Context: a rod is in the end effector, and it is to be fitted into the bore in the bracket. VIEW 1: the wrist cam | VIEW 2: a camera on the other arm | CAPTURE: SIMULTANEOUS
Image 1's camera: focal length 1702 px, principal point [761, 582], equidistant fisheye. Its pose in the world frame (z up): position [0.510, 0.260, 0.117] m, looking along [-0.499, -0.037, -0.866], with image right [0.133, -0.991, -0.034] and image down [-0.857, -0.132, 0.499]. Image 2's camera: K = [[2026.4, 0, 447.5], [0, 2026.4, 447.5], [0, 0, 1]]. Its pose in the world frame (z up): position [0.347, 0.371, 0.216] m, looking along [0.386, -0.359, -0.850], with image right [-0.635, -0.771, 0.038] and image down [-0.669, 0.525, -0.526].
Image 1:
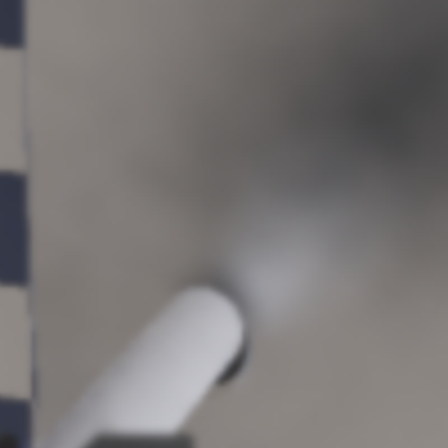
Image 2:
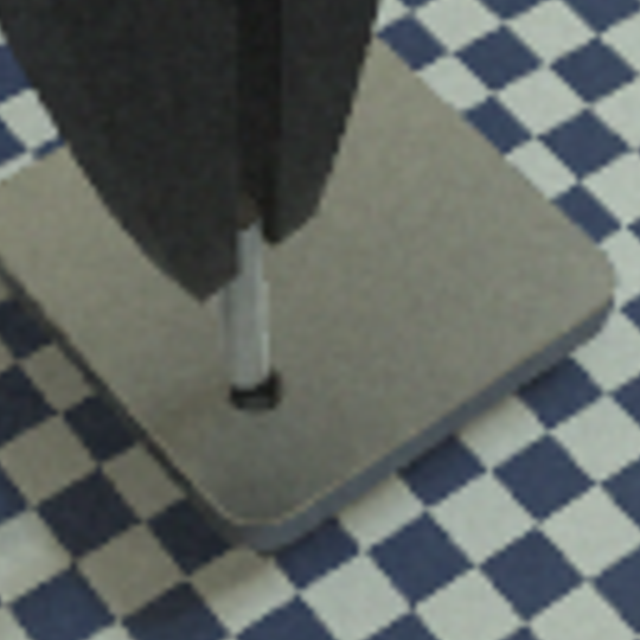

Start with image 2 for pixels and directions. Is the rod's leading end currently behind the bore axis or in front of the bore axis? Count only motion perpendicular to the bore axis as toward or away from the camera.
Behind
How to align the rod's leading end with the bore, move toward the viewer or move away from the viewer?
Toward
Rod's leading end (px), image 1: [202, 327]
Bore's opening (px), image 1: [203, 350]
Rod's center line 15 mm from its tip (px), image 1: [125, 417]
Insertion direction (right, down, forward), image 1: [0.03, -0.50, 0.87]
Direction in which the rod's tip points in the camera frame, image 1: [0.03, -0.50, 0.87]
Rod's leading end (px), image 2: [245, 367]
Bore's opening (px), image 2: [254, 388]
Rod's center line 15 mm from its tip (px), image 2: [239, 294]
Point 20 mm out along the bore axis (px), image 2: [247, 290]
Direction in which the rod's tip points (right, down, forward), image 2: [-0.04, 0.53, 0.85]
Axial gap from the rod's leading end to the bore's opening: 1.4 mm
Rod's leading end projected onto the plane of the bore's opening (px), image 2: [246, 374]
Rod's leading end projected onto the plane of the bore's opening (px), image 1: [209, 320]
